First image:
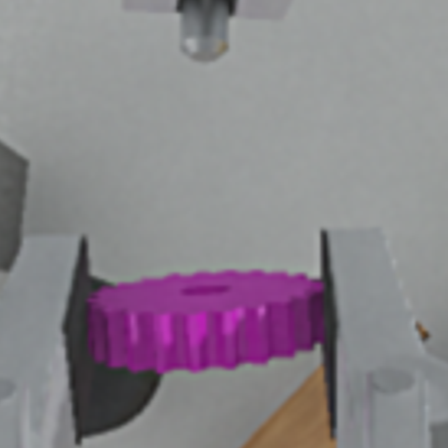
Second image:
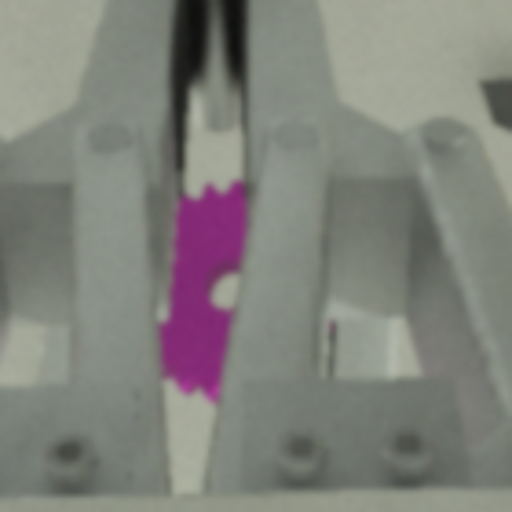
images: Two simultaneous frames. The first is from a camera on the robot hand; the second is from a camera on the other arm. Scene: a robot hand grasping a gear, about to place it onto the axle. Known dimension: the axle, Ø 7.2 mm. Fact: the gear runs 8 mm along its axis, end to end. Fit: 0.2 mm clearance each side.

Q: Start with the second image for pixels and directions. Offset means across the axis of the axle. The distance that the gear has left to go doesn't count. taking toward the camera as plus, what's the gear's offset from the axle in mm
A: -2 mm
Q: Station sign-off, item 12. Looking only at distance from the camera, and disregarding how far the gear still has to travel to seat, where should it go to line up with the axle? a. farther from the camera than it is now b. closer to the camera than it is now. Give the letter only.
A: b
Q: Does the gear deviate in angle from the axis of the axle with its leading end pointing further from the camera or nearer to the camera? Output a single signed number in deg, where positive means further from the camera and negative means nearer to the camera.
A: -25
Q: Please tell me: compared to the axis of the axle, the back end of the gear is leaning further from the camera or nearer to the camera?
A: further
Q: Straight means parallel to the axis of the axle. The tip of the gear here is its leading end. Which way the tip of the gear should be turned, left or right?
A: It should be turned to the right.
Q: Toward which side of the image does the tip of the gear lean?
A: Left
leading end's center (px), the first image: x=205, y=290
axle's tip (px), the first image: x=204, y=56
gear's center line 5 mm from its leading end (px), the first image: x=207, y=324
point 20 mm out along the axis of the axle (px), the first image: x=205, y=182
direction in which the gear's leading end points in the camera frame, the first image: [-0.06, -0.98, -0.19]
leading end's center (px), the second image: x=229, y=284
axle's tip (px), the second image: x=219, y=122
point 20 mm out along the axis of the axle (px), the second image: x=224, y=223
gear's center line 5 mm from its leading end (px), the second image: x=233, y=292
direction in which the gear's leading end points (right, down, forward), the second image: [-0.11, -0.43, -0.90]
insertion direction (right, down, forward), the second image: [0.00, -0.77, -0.63]
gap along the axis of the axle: 36 mm
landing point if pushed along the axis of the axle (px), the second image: x=221, y=112
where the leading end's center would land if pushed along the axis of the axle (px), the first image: x=204, y=62
